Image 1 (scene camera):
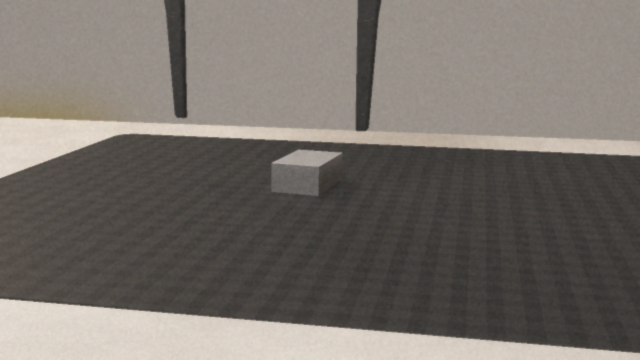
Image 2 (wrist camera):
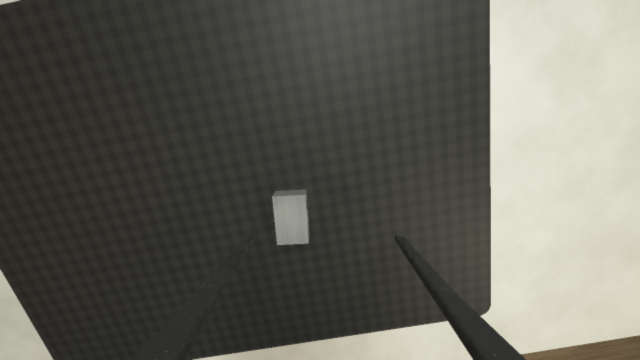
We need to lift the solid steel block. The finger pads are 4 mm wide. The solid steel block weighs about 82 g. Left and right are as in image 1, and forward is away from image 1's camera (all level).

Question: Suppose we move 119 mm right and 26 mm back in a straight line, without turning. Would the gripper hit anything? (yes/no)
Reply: no
